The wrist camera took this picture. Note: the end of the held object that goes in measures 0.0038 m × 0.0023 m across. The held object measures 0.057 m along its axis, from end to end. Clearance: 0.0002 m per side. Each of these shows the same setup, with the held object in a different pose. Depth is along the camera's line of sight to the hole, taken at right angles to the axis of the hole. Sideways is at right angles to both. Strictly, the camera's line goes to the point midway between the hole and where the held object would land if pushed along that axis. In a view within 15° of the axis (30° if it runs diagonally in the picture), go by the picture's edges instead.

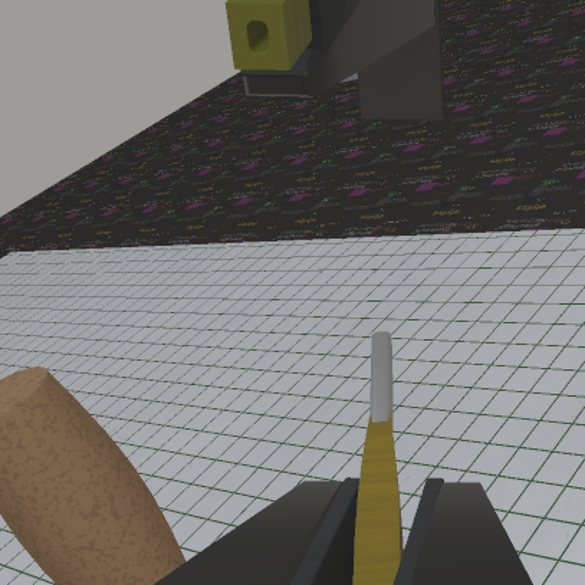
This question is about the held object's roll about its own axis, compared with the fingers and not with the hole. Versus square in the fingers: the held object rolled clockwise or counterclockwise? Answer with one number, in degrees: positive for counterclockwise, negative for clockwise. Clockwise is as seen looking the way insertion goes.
-0.3
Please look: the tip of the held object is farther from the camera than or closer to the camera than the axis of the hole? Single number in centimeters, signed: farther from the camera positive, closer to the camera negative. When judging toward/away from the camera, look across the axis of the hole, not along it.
1.6
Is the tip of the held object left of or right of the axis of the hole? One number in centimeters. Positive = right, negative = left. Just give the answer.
3.0
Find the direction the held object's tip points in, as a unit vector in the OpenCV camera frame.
[-0.12, -0.54, 0.83]
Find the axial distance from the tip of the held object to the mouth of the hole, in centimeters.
2.8 cm

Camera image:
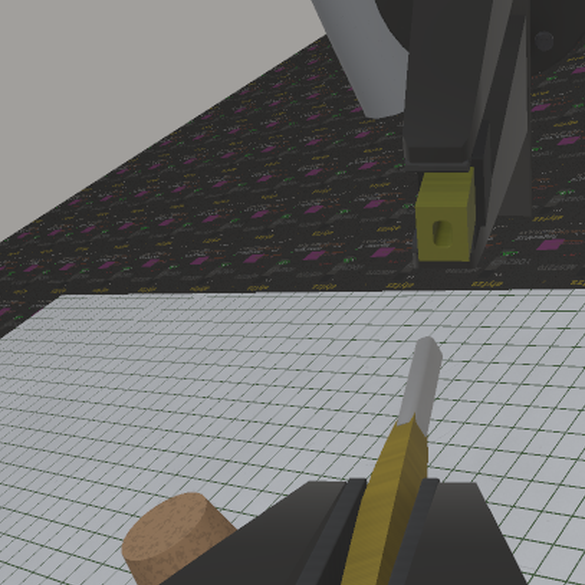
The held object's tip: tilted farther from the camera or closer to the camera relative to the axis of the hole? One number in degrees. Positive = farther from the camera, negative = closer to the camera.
-1.8
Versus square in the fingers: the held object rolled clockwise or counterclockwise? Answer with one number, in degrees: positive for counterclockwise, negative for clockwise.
22.9
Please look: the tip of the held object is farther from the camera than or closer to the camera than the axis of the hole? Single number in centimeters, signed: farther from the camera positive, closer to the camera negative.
0.1
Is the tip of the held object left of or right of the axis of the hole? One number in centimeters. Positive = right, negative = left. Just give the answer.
0.1
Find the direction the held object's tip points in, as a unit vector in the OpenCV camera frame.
[0.04, -0.51, 0.86]
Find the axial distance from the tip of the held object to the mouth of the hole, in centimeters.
2.7 cm

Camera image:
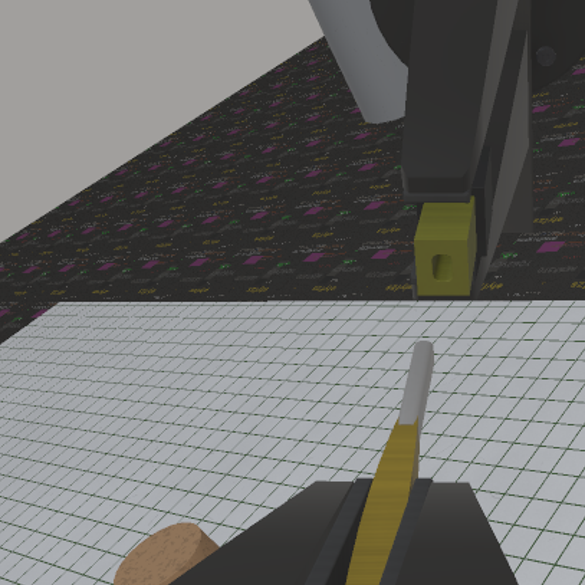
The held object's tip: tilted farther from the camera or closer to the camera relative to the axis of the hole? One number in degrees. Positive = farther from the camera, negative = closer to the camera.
0.0
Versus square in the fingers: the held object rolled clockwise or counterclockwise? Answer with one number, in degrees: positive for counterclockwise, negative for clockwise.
0.0
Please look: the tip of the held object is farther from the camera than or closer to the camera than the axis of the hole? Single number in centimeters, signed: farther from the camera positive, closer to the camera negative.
0.0
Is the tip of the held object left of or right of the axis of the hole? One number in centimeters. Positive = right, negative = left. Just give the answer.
0.0
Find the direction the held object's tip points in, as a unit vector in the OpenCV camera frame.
[0.02, -0.48, 0.88]
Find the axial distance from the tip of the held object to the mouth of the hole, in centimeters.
2.1 cm

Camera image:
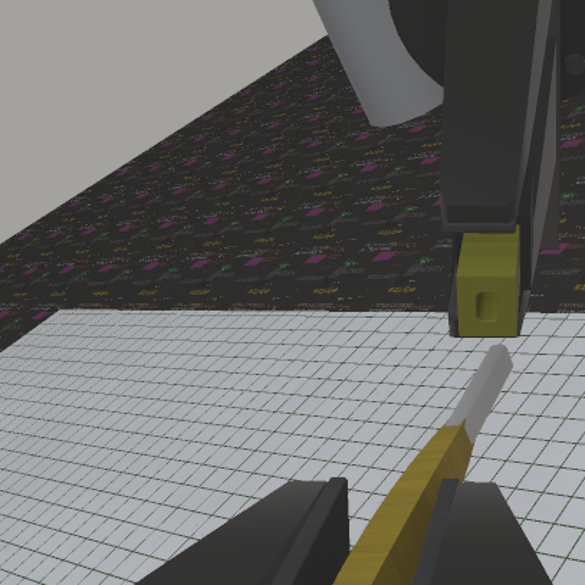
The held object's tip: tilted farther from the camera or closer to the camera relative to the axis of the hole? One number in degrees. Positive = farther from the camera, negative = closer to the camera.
-1.9
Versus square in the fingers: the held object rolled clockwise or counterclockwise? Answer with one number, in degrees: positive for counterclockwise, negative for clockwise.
17.4
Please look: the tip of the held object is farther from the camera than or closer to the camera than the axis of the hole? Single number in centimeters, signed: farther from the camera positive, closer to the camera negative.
0.2
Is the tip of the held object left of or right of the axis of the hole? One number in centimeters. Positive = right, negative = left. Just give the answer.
0.2
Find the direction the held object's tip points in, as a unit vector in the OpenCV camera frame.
[0.27, -0.47, 0.84]
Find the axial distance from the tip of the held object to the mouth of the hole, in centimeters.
0.7 cm

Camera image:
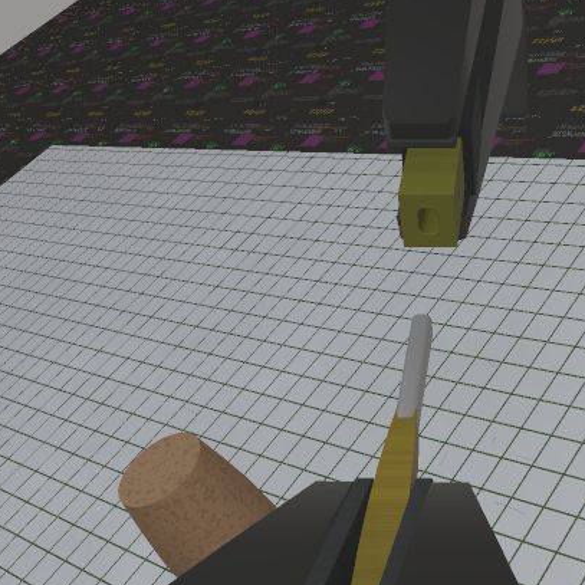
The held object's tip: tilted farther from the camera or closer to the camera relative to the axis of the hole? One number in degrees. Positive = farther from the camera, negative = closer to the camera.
0.1
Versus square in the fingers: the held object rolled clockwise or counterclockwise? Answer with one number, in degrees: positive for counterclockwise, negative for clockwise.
0.0
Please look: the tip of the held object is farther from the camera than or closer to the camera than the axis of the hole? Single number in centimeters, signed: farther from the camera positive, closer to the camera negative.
0.0
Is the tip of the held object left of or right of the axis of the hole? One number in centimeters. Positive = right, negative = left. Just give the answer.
0.1
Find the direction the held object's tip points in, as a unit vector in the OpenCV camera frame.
[0.02, -0.63, 0.77]
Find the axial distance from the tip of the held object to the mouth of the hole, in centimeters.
2.1 cm

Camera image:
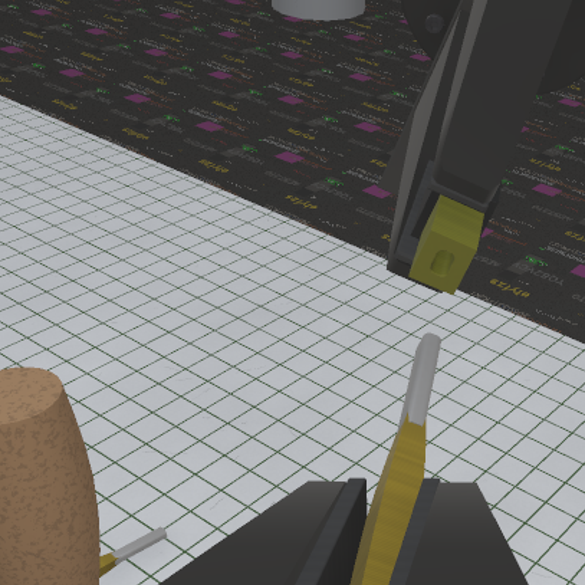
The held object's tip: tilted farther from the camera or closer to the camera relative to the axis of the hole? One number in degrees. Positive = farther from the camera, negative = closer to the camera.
-1.9
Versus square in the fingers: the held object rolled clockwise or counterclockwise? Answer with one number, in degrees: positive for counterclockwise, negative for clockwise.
-25.7
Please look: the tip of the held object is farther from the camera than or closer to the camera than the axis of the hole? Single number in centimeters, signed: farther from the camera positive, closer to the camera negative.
-0.6
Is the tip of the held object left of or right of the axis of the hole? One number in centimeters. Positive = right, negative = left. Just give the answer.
0.1
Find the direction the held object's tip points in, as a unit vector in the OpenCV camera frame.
[0.03, -0.53, 0.85]
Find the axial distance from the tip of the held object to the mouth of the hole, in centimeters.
2.9 cm

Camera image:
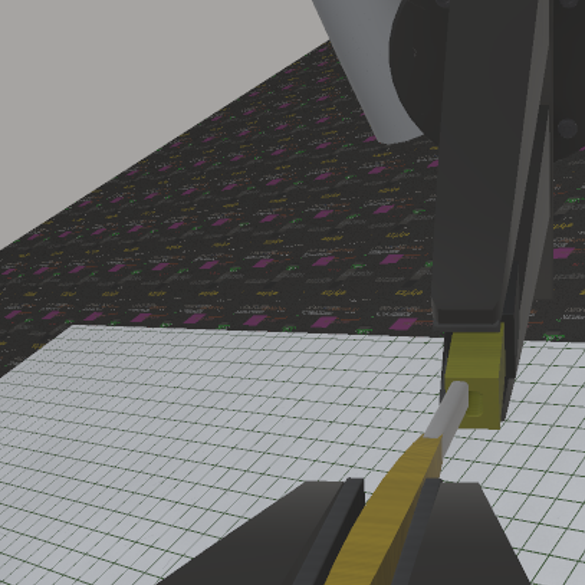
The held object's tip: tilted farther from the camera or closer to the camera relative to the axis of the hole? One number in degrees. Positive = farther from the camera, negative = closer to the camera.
12.5
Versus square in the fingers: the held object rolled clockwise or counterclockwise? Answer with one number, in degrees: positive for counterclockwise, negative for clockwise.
-0.8
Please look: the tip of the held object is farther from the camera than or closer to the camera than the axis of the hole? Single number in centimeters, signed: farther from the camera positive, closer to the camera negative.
-1.0
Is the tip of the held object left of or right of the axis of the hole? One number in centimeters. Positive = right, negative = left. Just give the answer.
-0.2
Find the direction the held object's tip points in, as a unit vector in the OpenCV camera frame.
[0.13, -0.26, 0.96]
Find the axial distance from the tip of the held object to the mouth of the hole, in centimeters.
1.1 cm

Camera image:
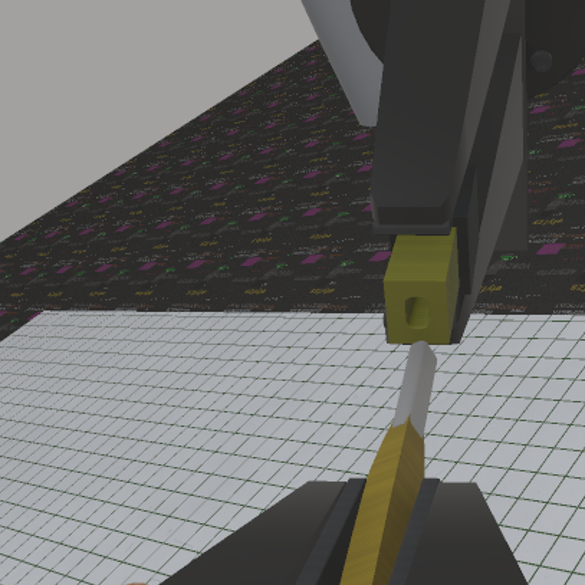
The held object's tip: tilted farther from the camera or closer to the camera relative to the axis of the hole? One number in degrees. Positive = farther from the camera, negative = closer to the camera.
0.0
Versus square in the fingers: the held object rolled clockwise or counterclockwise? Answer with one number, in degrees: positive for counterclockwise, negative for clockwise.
26.2
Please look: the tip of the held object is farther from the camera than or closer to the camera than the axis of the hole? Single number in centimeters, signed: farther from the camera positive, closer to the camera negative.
0.5
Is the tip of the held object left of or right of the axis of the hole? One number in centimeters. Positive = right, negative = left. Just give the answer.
0.2
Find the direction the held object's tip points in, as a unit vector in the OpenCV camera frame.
[0.02, -0.48, 0.88]
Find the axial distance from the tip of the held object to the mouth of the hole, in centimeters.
0.1 cm
